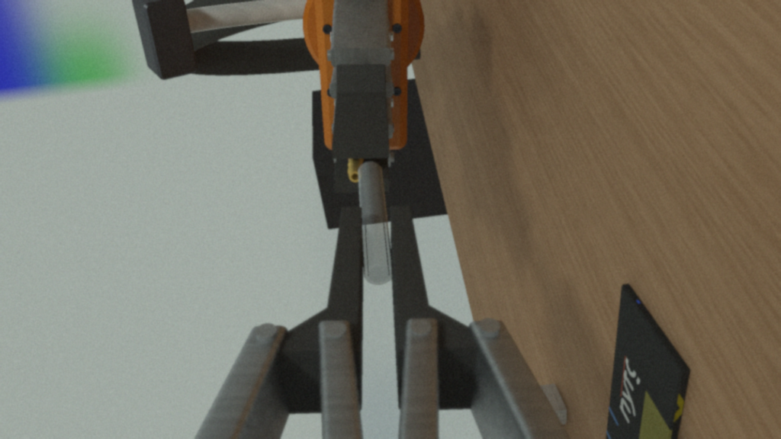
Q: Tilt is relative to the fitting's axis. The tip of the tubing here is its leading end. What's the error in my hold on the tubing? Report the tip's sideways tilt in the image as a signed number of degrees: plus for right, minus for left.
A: -2.6°
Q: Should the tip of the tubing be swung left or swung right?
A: It should be swung right.
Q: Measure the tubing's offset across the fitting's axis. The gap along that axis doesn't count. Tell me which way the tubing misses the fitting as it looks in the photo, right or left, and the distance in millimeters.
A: Right, 5.2 millimeters
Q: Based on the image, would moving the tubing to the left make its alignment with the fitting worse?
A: No
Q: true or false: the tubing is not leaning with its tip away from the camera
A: true
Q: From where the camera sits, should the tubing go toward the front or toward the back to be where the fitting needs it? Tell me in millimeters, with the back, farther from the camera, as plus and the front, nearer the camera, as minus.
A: +5.9 mm
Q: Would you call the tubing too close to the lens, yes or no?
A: Yes
